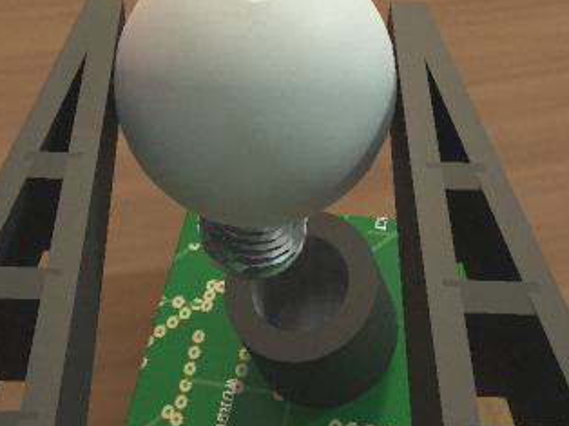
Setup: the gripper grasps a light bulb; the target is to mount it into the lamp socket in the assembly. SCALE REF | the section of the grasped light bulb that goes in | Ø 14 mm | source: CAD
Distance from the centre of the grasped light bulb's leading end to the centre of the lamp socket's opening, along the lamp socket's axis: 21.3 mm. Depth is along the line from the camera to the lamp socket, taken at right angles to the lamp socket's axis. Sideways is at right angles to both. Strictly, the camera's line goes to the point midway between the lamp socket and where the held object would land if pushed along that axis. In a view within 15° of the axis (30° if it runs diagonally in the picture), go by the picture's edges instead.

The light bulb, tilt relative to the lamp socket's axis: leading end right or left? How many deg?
15° left
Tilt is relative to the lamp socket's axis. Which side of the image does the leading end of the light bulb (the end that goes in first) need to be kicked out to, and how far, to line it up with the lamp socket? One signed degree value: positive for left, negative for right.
-15°
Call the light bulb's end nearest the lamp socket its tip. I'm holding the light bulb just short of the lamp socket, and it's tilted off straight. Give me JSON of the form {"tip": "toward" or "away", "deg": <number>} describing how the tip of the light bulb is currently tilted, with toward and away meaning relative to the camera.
{"tip": "away", "deg": 7}
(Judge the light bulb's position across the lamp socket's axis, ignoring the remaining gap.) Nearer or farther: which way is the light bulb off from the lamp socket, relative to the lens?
Nearer
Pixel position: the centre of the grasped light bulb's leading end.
(252, 231)
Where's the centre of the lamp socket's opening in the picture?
(299, 282)
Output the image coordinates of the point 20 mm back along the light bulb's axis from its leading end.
(253, 141)
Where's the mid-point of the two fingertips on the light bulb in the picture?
(255, 22)
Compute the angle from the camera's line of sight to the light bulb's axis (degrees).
30
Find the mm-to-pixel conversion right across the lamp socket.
7.1
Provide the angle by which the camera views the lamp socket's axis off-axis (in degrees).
31
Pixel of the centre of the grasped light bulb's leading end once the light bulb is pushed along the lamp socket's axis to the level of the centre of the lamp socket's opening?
(293, 310)
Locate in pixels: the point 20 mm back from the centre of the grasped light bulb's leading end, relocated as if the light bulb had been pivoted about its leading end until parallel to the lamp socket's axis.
(205, 144)
